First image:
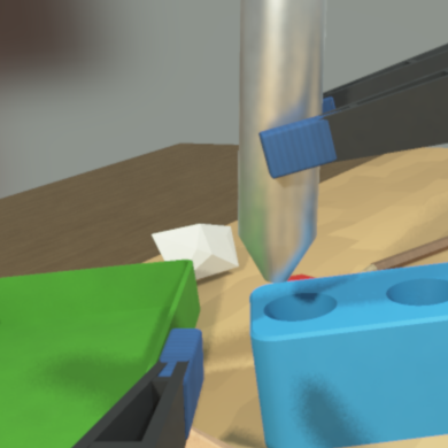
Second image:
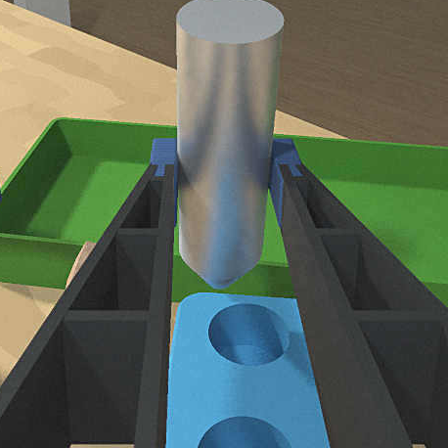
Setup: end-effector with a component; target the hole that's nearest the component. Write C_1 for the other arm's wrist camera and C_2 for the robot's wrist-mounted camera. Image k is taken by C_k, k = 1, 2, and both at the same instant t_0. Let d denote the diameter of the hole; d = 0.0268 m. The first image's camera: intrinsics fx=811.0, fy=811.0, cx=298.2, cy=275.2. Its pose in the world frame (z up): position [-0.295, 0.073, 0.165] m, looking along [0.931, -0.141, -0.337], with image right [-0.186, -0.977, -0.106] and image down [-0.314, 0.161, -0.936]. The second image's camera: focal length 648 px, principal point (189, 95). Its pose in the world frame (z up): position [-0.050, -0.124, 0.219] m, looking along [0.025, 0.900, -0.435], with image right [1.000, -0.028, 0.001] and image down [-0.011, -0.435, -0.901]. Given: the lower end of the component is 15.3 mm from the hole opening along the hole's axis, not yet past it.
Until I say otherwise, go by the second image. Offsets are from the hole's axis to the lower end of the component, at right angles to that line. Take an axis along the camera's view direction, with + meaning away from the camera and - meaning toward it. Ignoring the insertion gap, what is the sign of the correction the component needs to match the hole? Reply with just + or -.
-
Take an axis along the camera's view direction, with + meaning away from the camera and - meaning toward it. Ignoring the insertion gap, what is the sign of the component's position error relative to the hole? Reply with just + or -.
+
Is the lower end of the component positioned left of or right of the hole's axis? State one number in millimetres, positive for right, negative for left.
-11
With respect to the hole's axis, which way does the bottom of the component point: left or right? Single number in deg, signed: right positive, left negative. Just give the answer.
-1
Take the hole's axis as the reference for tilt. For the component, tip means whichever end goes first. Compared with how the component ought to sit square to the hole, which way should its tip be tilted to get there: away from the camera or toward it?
Toward it
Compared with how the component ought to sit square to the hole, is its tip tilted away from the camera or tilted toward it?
Away from the camera
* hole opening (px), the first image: (300, 306)
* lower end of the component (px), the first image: (276, 279)
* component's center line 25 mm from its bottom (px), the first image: (278, 207)
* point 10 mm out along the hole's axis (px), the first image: (297, 280)
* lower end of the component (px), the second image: (219, 279)
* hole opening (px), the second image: (248, 332)
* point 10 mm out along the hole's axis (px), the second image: (250, 309)
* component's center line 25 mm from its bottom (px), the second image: (221, 224)
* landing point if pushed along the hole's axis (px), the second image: (218, 314)
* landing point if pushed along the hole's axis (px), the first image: (281, 320)
